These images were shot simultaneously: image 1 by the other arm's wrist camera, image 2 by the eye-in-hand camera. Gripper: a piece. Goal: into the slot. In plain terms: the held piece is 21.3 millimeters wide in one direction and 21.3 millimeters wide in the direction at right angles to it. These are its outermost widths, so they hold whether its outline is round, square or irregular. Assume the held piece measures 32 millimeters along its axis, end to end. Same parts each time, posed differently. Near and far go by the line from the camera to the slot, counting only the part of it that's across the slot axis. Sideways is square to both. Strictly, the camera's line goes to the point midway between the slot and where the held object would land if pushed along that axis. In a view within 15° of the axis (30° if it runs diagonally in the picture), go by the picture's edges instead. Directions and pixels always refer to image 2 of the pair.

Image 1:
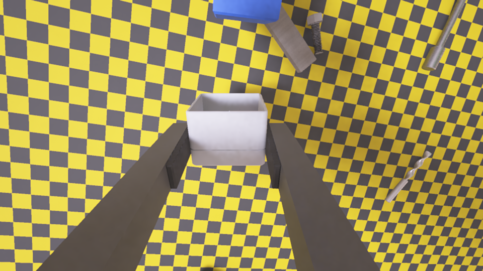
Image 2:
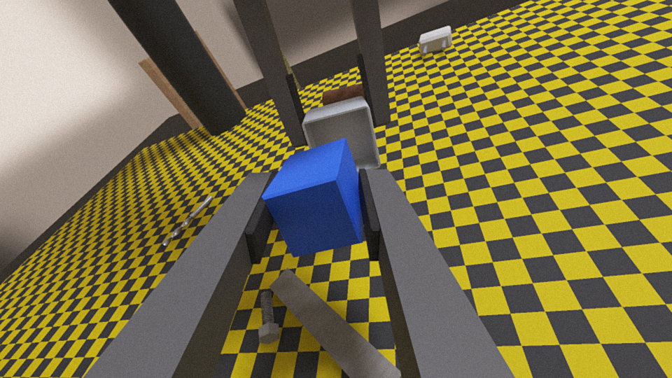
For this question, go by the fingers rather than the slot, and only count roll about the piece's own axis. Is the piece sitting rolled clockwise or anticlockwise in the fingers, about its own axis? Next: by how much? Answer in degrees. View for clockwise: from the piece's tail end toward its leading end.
Anticlockwise, 18°

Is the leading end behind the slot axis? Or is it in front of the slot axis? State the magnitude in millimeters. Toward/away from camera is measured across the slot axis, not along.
In front, 0.7 mm

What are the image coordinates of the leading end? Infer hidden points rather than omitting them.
(327, 172)

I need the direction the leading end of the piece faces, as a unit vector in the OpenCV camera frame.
[0.10, -0.46, 0.88]

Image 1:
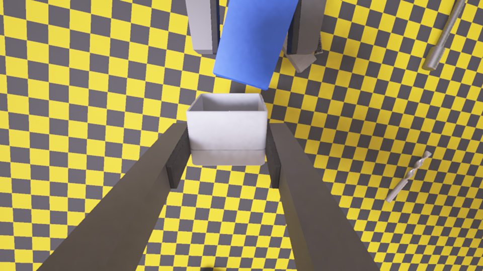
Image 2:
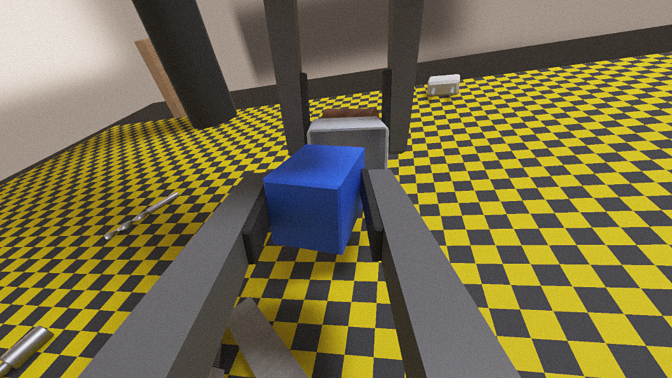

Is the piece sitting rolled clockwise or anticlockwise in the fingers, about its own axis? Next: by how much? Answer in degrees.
0°

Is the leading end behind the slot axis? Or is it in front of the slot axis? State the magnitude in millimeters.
In front, 1.0 mm

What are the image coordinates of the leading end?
(335, 173)

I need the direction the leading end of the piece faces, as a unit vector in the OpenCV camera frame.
[0.28, -0.43, 0.86]

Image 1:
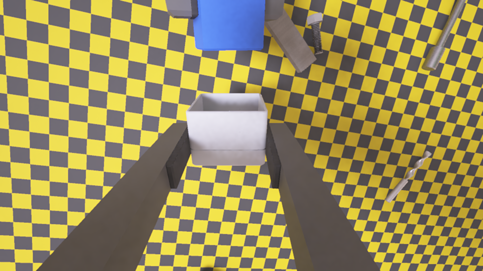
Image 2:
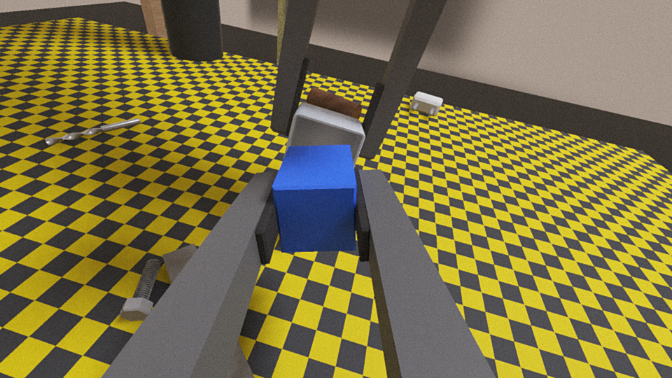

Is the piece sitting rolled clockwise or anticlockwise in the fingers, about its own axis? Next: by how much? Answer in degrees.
0°

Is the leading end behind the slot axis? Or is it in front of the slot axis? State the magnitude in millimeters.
In front, 2.1 mm

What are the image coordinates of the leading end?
(320, 172)

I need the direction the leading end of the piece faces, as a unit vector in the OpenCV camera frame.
[-0.01, -0.46, 0.89]

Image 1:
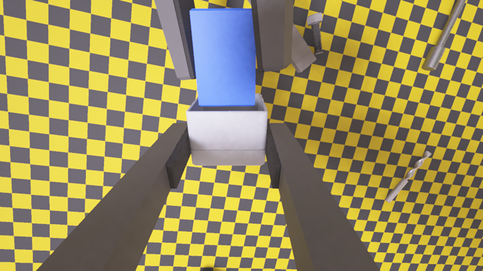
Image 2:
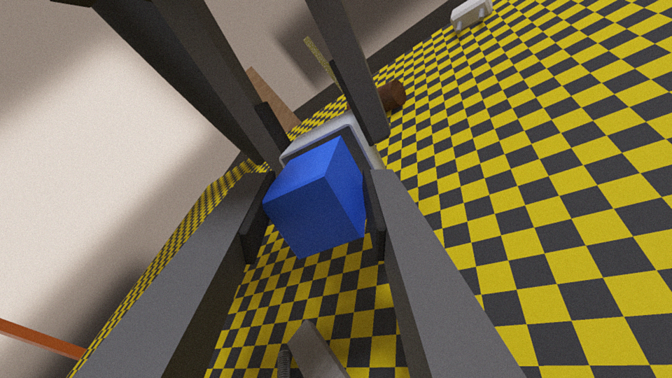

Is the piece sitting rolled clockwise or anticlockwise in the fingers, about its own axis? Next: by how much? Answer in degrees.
Anticlockwise, 27°

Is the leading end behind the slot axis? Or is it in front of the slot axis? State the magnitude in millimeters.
In front, 1.5 mm

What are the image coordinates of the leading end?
(329, 172)

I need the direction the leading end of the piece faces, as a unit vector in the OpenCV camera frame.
[0.13, -0.46, 0.88]

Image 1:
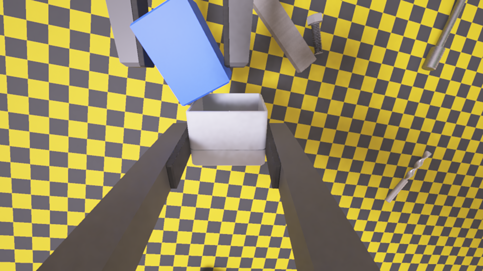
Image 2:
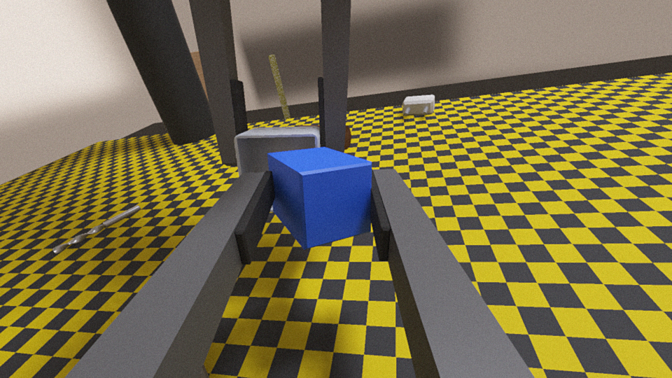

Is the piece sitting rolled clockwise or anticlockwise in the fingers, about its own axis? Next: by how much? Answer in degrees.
0°

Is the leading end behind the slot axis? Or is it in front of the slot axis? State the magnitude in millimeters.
In front, 4.1 mm

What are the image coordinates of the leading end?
(298, 178)

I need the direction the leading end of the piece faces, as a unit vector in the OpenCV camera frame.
[-0.46, -0.26, 0.85]

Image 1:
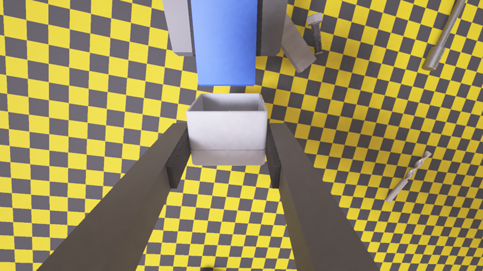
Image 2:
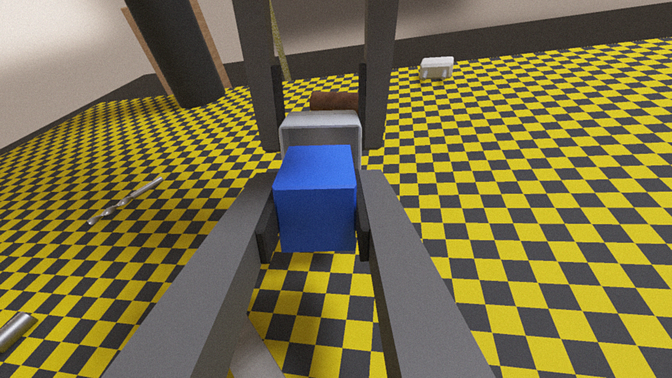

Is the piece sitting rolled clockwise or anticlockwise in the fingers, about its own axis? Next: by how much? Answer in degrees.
0°

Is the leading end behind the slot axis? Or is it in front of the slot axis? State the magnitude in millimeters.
0.0 mm

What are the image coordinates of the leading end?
(320, 172)

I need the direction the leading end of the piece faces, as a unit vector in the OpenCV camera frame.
[-0.01, -0.46, 0.89]
